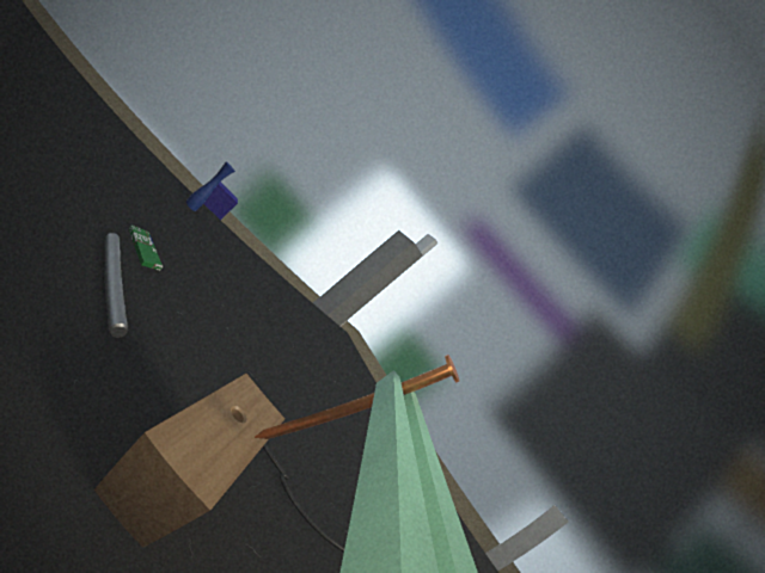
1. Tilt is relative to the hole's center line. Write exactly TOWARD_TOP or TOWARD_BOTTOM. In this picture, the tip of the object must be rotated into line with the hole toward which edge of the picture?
TOWARD_BOTTOM

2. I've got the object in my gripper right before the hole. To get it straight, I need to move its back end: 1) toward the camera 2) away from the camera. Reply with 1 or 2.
2

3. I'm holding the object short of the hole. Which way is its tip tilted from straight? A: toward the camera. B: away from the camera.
B

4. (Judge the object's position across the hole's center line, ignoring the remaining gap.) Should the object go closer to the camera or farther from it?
Farther

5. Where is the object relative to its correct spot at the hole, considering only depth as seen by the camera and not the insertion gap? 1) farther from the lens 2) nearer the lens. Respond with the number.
2

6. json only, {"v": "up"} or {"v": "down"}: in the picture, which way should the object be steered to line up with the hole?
{"v": "up"}
